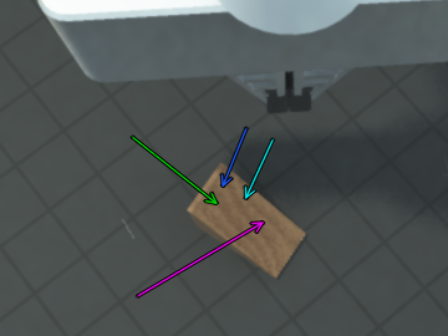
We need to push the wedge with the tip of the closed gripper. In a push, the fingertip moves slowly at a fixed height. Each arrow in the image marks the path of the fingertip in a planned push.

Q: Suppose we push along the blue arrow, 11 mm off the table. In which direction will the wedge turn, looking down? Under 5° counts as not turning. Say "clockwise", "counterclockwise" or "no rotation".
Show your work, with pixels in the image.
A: The push goes from [246, 128] to [222, 185].
In the image, it goes mostly down.
The center of mass is at [238, 217].
The push's line passes left of the center of mass.
Pushing down, left of the center of mass, turns it counterclockwise.
Answer: counterclockwise
